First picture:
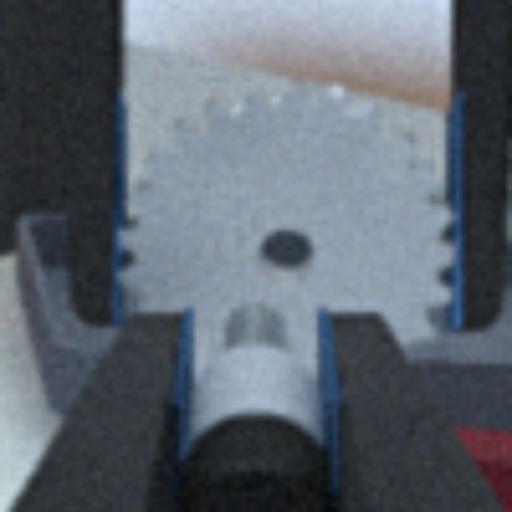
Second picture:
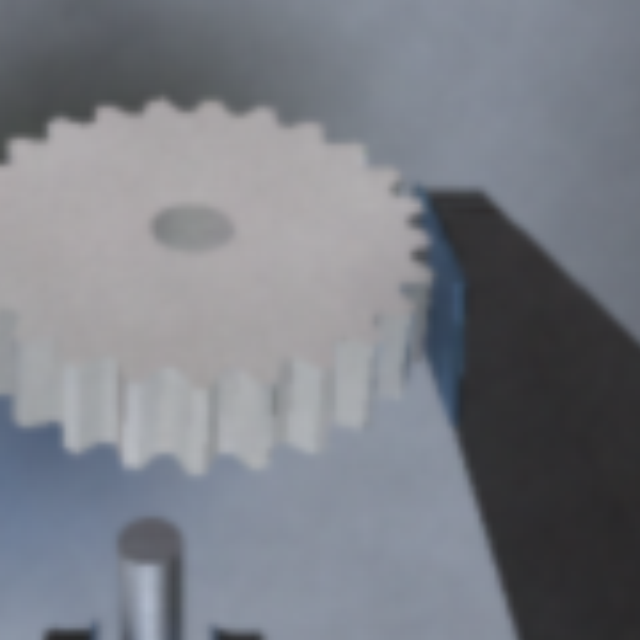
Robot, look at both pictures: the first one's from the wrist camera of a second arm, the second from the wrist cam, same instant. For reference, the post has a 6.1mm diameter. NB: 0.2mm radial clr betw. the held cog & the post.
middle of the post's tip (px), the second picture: [150, 541]
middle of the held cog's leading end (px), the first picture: [286, 257]

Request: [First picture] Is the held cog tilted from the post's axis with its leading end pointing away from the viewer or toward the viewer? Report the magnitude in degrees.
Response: 1° toward

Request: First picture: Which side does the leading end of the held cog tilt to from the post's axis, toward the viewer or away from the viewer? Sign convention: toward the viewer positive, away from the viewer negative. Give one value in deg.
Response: 1
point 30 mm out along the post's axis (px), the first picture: [256, 258]
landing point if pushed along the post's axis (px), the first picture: [291, 325]
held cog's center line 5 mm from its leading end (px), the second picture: [190, 260]
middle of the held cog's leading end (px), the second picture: [188, 309]
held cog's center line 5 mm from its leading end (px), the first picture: [287, 248]
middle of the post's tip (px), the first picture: [256, 331]
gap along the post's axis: 27.8 mm
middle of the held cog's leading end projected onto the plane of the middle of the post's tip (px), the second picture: [188, 547]
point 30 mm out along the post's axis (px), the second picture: [146, 283]
